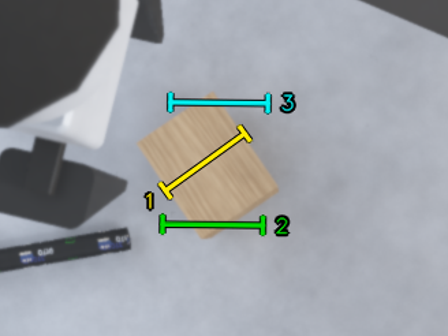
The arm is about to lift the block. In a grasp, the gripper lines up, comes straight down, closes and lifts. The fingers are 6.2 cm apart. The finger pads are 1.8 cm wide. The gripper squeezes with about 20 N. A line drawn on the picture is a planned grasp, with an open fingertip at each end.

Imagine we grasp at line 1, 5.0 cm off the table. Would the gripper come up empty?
No
